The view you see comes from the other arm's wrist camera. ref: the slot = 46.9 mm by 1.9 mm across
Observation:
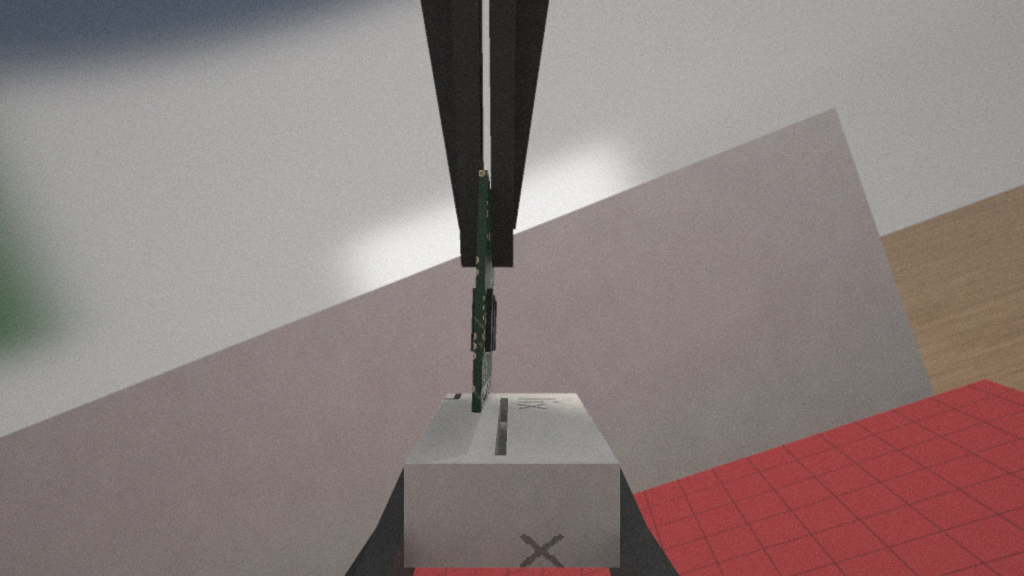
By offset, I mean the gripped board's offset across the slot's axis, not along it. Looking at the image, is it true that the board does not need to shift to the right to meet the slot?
No

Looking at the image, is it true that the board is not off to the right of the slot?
Yes

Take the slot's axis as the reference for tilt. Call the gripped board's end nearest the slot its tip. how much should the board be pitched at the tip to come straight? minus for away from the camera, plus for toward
-6°

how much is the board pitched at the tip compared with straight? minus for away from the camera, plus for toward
+6°

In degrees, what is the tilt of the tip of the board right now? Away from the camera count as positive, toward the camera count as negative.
-6°

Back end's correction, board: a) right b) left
b

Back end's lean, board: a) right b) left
a

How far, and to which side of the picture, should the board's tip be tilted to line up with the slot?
2° to the right

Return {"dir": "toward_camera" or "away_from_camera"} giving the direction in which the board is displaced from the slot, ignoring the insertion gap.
{"dir": "away_from_camera"}

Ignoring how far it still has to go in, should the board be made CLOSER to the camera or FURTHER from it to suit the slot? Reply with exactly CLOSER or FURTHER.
CLOSER

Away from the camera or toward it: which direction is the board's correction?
Toward the camera.
